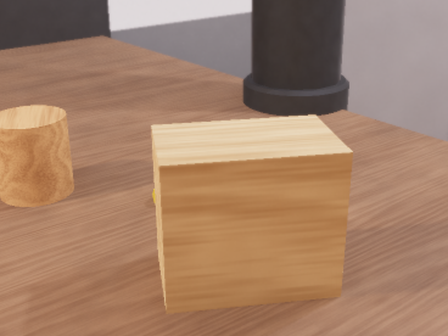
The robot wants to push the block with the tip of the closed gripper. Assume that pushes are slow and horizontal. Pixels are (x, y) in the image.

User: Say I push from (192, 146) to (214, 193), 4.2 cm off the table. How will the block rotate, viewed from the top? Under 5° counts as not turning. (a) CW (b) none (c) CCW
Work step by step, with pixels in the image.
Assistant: In the image, it goes mostly down.
The center of mass is at (244, 209). Projected to the push's height, it's at (244, 191).
The push's line passes left of the center of mass.
Pushing down, left of the center of mass, turns it counterclockwise.
Answer: c
